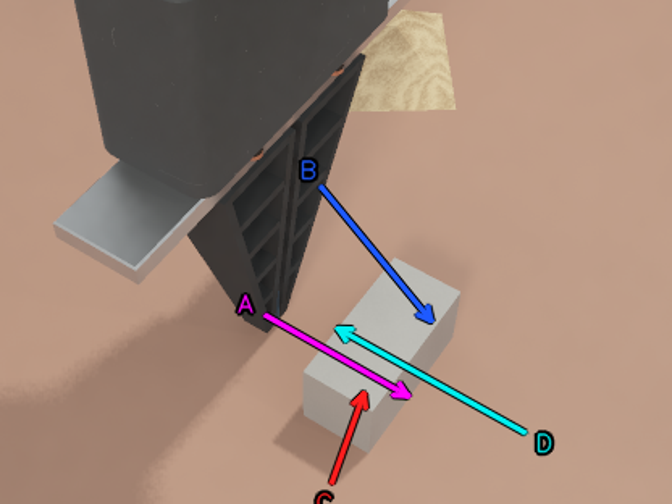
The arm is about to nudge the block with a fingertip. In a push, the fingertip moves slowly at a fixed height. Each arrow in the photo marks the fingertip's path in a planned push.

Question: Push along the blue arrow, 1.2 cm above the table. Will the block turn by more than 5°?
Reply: Yes
